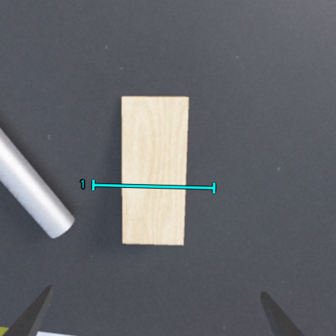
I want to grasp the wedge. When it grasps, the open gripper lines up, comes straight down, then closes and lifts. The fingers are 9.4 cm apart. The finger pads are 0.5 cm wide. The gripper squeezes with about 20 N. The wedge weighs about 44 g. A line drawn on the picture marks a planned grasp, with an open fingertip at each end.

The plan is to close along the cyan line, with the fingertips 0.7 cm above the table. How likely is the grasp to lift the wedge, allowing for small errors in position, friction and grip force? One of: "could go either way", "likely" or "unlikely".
likely
